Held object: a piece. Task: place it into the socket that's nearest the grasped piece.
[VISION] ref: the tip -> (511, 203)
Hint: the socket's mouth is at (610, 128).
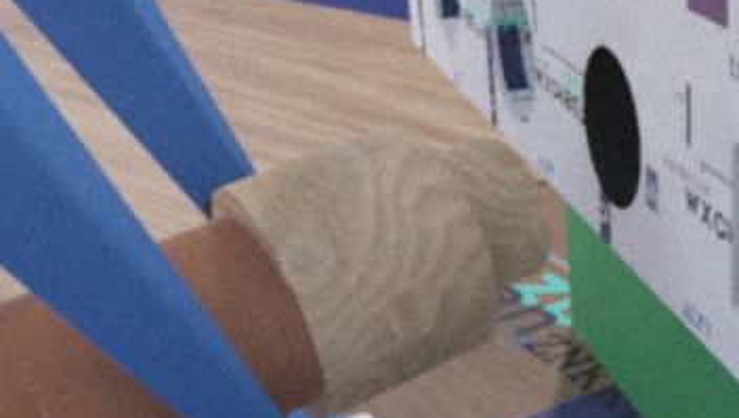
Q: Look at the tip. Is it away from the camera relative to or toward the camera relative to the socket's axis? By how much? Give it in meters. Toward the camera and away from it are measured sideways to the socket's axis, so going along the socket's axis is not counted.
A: Away, 0.0102 m

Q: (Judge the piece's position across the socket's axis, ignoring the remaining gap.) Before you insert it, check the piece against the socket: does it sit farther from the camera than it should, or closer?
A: Farther

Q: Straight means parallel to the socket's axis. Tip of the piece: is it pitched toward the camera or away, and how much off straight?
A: Away, 11°

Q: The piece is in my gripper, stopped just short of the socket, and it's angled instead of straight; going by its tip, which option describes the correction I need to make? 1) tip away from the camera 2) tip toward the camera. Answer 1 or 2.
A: 2

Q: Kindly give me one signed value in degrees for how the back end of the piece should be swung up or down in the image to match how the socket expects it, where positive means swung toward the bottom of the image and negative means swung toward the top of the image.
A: -12°

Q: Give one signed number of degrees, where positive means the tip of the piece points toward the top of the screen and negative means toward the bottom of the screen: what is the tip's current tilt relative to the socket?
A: 12

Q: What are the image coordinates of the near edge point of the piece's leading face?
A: (541, 196)

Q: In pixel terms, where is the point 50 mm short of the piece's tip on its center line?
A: (186, 343)

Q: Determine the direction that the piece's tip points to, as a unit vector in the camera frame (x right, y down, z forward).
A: [0.79, -0.37, 0.49]

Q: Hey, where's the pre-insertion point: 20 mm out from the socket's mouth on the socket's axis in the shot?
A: (476, 147)

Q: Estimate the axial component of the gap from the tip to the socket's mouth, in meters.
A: 0.0137 m

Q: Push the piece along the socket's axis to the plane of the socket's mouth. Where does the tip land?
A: (597, 188)
